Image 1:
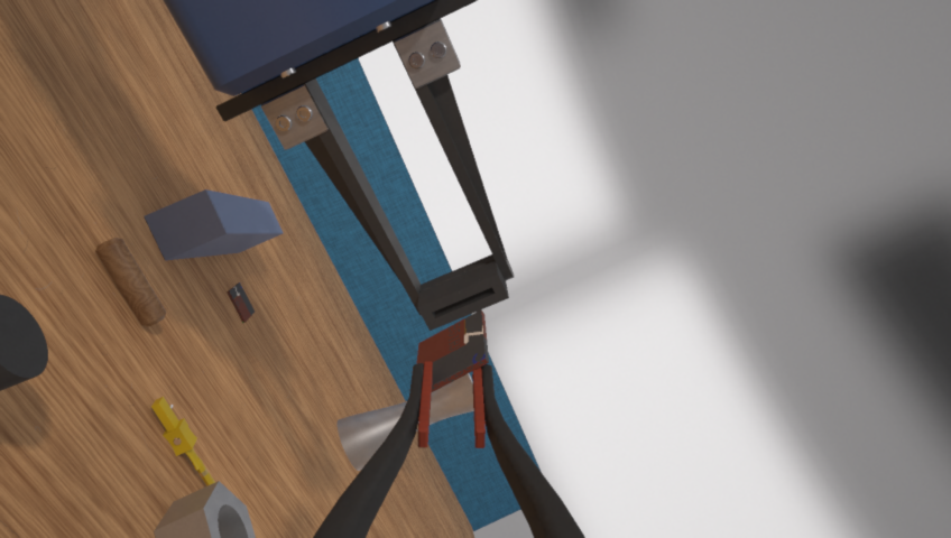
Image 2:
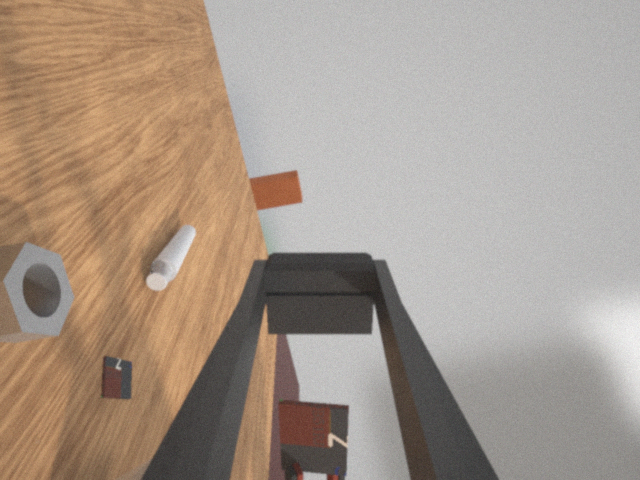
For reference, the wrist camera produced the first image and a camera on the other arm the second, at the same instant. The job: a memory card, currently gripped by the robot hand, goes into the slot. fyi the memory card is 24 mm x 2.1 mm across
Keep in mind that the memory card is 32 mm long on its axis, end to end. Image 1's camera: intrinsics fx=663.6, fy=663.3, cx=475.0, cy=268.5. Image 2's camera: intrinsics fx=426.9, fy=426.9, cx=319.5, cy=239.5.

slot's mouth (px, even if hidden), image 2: [319, 324]
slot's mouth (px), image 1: [463, 303]
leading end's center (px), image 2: [313, 404]
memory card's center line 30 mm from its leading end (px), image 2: [314, 467]
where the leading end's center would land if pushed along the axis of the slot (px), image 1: [452, 293]
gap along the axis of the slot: 28.6 mm
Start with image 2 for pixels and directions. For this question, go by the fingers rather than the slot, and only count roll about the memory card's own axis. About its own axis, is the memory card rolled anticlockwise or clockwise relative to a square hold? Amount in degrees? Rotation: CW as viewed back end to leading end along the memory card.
anticlockwise, 31.7°
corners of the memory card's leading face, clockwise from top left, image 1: [418, 342], [481, 309], [484, 314], [422, 347]
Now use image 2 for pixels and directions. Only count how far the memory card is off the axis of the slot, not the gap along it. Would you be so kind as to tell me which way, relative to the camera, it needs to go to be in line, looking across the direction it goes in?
Away from the camera
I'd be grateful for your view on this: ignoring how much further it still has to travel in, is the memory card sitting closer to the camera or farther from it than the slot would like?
closer
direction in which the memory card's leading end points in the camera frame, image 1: [-0.03, -0.37, 0.93]
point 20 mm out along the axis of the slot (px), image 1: [463, 327]
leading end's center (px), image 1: [451, 328]
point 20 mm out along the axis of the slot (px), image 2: [319, 373]
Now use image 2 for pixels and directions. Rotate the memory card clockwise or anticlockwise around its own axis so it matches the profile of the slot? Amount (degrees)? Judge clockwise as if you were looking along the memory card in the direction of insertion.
clockwise, 6.3°
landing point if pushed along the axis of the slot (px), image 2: [313, 333]
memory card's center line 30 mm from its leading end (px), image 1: [450, 375]
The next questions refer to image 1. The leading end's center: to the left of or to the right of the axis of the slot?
left
